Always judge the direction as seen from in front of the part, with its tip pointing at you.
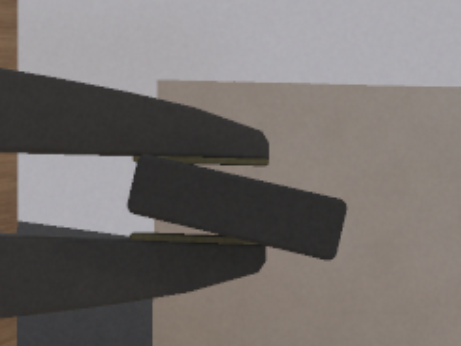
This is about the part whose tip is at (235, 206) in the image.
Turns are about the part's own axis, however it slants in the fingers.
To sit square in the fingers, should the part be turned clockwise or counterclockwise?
counterclockwise

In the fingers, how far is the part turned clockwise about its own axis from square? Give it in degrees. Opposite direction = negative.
+11
